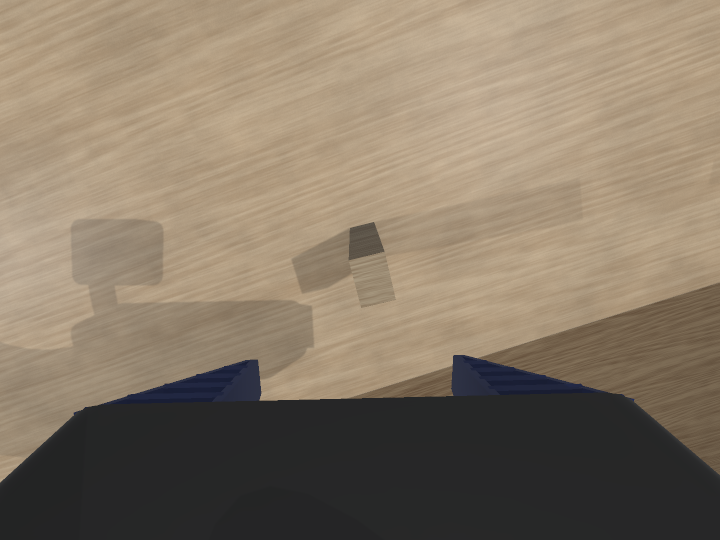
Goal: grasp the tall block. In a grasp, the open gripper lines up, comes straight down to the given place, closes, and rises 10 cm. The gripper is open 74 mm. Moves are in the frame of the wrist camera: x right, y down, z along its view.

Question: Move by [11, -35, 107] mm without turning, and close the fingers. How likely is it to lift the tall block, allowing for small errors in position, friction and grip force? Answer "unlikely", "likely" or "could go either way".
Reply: likely

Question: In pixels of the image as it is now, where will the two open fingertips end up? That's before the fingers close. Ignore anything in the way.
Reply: [319, 278] and [429, 276]
